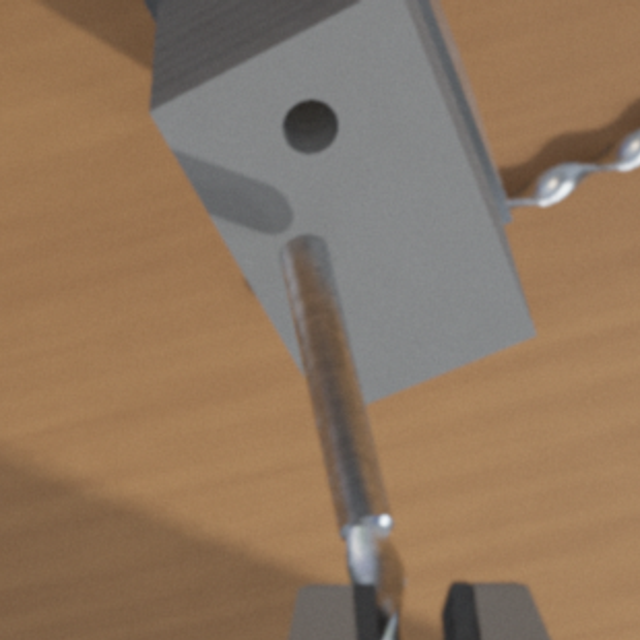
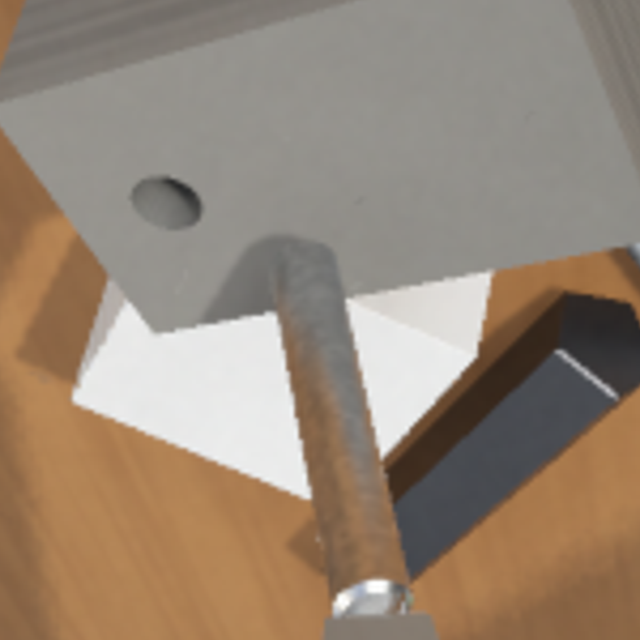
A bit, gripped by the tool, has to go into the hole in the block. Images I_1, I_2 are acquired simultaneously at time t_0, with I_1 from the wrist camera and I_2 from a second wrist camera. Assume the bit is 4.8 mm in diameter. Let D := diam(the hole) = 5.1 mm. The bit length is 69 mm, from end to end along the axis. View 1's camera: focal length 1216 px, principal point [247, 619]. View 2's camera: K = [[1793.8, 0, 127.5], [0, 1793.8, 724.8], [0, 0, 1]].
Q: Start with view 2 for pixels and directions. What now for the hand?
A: Tilt the bit's tail end 16.4 degrees left and 12.1 degrees away from the camera, pivoting on its leading end. Shift the bit 10.2 mm left and 1.5 mm away from the camera. Then push it straight in.
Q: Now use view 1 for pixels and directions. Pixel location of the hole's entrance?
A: [310, 127]
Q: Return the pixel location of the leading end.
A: [302, 248]
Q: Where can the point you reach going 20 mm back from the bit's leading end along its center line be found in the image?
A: [343, 425]
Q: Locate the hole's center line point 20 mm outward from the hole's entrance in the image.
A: [323, 246]
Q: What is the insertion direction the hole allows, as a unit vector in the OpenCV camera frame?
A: [-0.02, -0.74, 0.67]
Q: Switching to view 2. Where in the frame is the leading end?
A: [302, 264]
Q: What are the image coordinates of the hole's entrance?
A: [166, 203]
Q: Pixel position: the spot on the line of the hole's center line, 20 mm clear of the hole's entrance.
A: [97, 431]
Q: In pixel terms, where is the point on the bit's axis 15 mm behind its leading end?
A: [334, 418]
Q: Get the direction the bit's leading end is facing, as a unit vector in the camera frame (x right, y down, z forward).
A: [-0.08, -0.81, 0.58]
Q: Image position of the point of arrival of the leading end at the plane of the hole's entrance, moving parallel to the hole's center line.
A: [311, 229]
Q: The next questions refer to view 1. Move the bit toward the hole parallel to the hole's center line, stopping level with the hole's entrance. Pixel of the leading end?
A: [301, 230]
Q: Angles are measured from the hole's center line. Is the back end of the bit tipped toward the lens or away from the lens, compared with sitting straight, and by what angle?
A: Away from the lens, 19.4°
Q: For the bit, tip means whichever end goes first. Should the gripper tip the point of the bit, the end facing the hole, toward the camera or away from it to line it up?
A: Away from it
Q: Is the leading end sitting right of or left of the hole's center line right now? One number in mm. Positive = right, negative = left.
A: -1.8
